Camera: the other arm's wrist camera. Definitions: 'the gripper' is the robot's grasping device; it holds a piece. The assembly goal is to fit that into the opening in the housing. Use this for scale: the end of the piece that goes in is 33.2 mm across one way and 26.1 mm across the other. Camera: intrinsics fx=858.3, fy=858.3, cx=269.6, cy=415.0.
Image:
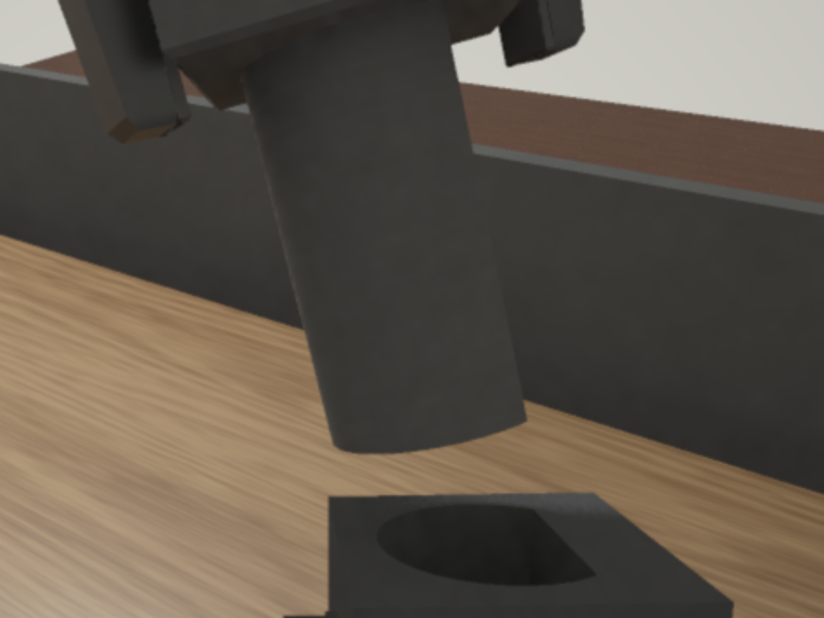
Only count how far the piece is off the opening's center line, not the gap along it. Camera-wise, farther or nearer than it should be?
Farther

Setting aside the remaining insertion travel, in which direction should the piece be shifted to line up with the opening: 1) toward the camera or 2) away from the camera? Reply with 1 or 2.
1

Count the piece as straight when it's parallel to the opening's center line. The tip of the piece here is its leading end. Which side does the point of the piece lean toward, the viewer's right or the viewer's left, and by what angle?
The viewer's right, 13°

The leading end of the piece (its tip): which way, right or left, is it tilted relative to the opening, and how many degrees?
Right, 13°

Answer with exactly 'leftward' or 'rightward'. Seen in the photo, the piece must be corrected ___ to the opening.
rightward

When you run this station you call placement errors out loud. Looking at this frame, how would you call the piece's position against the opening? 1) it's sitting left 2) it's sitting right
1

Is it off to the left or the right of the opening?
left
